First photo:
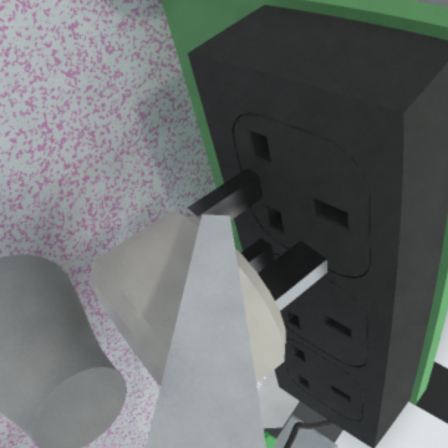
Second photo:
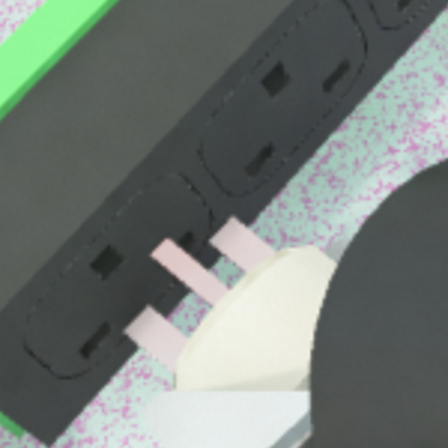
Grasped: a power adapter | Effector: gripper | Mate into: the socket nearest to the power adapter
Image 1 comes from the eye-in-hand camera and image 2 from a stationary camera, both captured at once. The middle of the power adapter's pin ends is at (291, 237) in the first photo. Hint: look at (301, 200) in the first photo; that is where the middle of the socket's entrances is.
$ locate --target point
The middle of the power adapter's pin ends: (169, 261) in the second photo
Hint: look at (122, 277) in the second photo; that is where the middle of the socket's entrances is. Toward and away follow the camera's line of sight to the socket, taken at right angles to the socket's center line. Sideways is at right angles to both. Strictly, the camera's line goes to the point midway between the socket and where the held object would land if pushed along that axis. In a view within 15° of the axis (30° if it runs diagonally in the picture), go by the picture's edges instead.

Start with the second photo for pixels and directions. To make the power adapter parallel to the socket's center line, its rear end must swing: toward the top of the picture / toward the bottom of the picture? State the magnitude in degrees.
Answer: up, 2°
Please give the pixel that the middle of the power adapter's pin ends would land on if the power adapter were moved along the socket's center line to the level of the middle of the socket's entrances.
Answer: (150, 246)
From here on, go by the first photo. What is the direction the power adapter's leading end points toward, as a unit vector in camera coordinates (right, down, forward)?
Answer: [0.79, -0.51, 0.34]
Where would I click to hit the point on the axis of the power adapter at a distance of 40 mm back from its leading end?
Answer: (141, 346)
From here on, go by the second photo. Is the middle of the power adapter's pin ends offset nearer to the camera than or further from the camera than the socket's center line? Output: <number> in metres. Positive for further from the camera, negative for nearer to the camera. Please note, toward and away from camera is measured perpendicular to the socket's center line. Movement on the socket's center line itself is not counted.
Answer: 0.0005
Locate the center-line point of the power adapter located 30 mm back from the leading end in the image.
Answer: (292, 362)
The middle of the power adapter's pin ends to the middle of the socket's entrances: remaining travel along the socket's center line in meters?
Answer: 0.0049 m
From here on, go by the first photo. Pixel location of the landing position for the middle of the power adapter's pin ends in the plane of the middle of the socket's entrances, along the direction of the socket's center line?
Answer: (304, 223)
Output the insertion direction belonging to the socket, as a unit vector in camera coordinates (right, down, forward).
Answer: [0.69, -0.59, 0.43]
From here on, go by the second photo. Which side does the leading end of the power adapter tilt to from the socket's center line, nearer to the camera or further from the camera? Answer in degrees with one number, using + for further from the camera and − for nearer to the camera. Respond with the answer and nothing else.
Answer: -9
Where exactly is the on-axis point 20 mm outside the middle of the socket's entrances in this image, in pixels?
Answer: (201, 338)
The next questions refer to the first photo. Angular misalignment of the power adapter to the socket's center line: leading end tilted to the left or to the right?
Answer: right
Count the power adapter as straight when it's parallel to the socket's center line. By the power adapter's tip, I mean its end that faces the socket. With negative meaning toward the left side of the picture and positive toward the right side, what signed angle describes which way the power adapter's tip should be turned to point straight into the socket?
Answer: -8°
